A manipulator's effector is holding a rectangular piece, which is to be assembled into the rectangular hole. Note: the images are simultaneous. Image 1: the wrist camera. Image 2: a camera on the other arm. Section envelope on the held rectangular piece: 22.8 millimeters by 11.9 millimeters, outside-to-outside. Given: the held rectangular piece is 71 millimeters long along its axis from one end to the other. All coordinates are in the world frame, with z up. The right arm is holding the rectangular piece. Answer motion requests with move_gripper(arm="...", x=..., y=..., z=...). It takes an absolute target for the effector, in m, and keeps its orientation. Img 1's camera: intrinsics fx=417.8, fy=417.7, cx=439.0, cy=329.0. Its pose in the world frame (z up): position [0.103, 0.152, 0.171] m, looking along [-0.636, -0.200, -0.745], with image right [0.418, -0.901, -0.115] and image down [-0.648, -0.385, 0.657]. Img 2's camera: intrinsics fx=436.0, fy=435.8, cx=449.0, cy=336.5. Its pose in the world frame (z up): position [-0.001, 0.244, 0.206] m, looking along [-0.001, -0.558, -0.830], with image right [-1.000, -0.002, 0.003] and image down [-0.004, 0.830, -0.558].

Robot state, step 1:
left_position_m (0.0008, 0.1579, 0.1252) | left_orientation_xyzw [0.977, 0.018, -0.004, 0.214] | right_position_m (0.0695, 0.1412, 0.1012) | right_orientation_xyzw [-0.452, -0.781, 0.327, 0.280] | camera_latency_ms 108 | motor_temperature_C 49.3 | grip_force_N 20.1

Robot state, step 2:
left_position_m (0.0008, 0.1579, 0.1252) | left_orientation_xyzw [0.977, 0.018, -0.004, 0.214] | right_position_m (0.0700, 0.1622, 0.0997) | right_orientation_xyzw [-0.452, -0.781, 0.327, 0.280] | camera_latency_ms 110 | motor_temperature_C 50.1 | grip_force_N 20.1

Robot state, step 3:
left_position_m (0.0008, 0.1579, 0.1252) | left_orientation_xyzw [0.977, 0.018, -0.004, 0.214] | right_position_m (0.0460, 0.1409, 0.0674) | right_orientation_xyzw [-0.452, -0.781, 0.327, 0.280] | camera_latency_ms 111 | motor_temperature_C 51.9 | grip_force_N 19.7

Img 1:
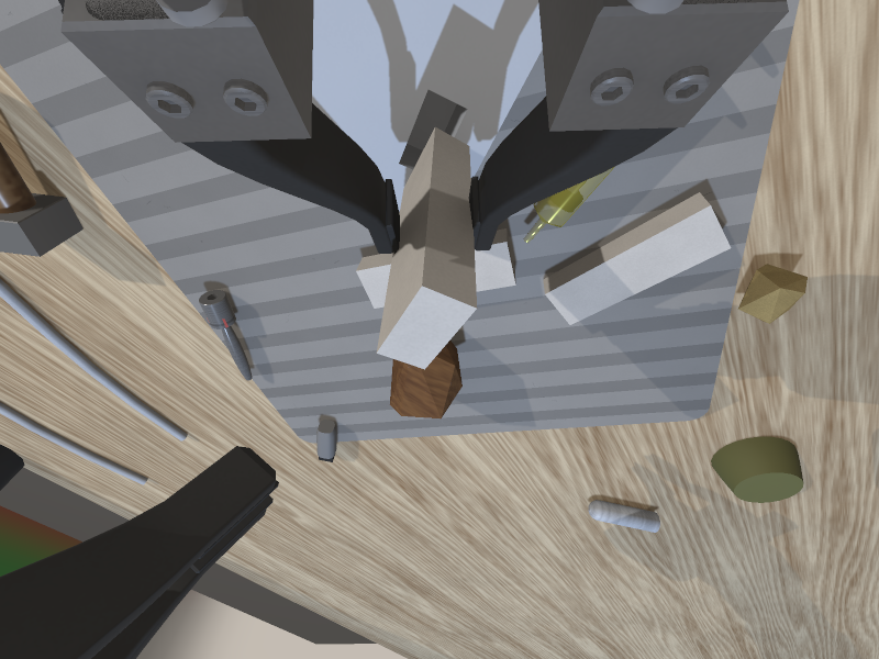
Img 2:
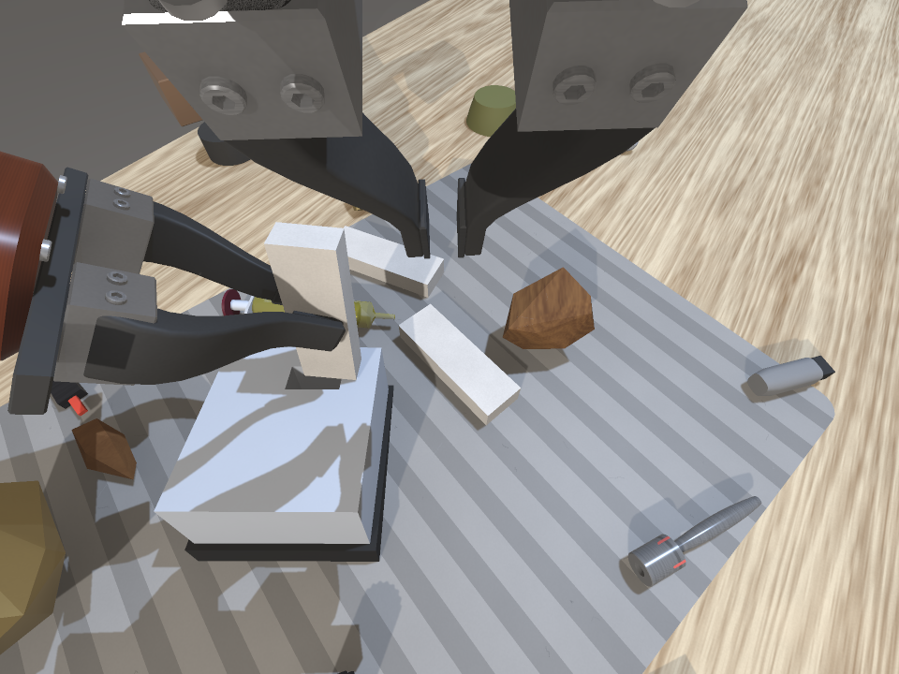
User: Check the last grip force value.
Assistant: 19.7 N
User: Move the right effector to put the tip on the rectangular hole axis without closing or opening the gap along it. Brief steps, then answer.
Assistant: Now at (0.0460, 0.1409, 0.0674)
Move by (0.0077, 0.0046, 0.0007)
x: 0.0460 + 0.0077 = 0.0537
y: 0.1409 + 0.0046 = 0.1455
z: 0.0674 + 0.0007 = 0.0681
So: move_gripper(arm="right", x=0.0537, y=0.1455, z=0.0681)
